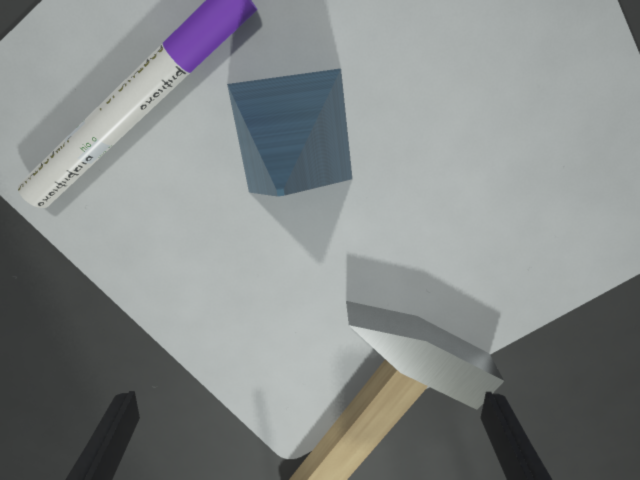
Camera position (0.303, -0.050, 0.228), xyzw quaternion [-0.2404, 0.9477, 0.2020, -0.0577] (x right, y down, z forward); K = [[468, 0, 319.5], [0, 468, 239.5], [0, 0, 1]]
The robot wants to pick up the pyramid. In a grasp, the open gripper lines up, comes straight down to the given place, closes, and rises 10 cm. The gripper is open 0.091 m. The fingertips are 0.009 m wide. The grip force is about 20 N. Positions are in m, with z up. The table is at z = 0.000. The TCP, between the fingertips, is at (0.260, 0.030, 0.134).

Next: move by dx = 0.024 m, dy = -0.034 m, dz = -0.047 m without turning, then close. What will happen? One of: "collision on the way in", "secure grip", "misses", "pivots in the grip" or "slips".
secure grip
